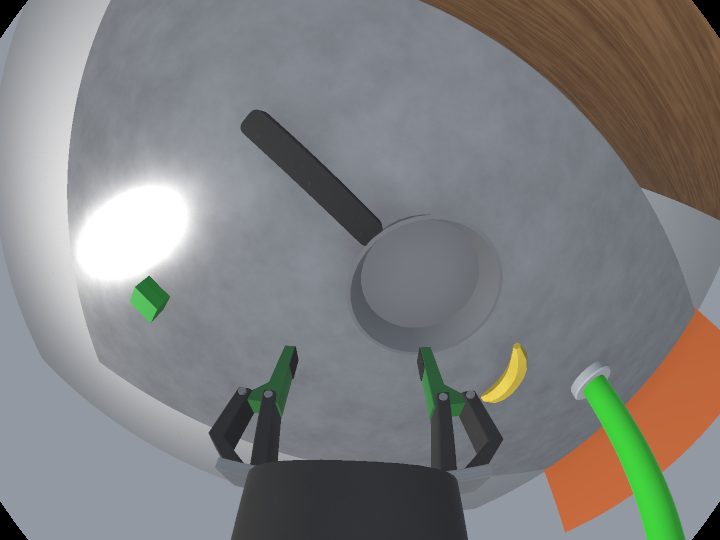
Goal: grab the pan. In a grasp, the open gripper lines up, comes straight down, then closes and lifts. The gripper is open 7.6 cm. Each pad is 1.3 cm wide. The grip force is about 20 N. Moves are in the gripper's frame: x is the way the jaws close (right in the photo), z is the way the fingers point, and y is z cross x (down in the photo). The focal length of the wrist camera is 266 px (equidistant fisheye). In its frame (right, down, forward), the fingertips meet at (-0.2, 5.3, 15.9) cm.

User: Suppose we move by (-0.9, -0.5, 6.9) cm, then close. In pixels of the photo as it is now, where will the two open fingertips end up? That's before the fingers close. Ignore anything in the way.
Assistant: (303, 291) and (394, 291)

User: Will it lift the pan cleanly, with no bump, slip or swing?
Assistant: No

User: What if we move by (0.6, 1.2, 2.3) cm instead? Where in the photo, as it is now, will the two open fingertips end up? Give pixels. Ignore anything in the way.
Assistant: (314, 343) and (419, 343)

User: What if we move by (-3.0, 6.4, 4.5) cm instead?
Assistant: (286, 368) and (368, 371)

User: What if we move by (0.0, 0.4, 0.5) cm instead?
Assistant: (299, 353) and (416, 354)

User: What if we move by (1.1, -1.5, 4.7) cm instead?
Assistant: (321, 295) and (423, 295)

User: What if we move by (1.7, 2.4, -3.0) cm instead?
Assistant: (321, 415) and (445, 413)

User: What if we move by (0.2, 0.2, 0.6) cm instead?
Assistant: (302, 348) and (419, 349)

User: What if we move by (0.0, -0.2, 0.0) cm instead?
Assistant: (296, 351) and (418, 352)

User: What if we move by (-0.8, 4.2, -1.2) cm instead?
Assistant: (292, 405) and (400, 408)
